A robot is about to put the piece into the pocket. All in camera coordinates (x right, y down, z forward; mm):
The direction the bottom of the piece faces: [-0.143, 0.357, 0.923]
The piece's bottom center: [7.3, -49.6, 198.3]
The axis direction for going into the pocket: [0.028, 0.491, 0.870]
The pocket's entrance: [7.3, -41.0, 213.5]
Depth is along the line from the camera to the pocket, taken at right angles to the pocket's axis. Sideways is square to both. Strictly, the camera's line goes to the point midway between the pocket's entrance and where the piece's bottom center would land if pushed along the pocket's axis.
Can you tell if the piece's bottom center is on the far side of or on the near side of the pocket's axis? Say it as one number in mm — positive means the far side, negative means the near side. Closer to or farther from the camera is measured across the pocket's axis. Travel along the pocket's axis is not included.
0.0

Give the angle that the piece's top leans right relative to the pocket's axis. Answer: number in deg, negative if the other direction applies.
10

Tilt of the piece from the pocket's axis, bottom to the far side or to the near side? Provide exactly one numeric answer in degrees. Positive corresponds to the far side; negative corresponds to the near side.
8

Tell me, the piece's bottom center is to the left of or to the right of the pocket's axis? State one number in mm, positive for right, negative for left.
0.5
